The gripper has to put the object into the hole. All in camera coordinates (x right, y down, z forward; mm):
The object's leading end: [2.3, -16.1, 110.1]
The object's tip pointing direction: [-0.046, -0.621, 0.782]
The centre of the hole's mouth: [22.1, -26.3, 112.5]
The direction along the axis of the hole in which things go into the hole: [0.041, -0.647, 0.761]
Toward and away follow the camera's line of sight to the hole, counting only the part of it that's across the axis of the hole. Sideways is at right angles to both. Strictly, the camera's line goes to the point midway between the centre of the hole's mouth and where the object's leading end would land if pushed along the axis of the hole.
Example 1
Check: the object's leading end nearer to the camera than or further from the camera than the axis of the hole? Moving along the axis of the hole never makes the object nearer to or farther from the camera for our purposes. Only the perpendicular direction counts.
Further
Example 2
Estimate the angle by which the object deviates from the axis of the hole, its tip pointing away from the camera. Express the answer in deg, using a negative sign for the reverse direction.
1
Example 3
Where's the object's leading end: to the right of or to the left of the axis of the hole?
Left
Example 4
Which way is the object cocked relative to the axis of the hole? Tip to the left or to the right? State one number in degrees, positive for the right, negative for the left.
-5
